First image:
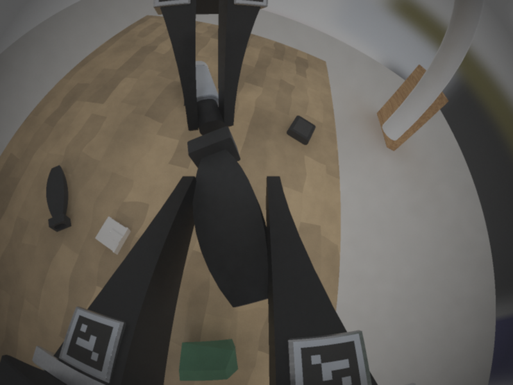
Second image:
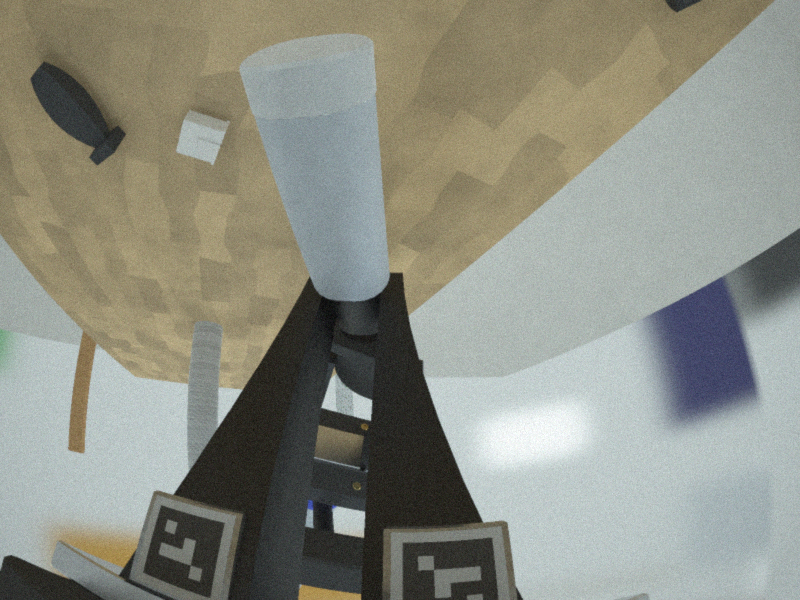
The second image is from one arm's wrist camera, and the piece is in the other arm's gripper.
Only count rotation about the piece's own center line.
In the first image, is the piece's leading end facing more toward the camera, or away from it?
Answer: Away
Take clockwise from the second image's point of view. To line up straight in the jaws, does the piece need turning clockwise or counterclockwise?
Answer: Counterclockwise
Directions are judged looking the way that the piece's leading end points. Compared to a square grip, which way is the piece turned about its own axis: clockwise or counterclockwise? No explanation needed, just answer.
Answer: Counterclockwise
